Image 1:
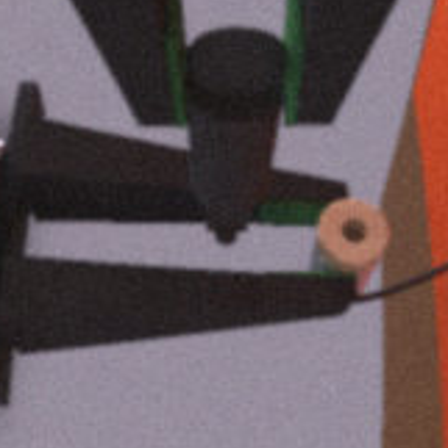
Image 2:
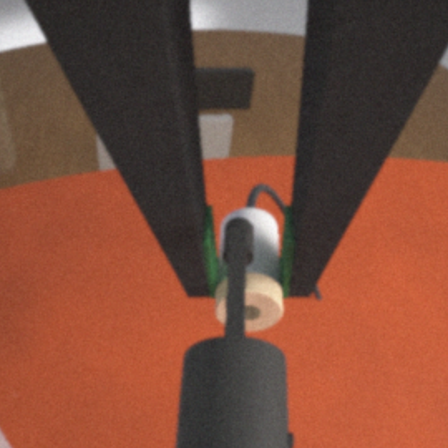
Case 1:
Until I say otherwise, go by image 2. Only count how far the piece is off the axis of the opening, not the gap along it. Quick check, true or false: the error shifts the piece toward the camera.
True
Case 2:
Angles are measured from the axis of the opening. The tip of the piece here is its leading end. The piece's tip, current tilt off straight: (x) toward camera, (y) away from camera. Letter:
x
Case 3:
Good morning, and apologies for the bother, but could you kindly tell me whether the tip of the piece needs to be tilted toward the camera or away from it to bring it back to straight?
Away
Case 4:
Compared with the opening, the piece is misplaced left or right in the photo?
Left
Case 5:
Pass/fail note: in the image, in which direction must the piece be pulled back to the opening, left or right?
Right
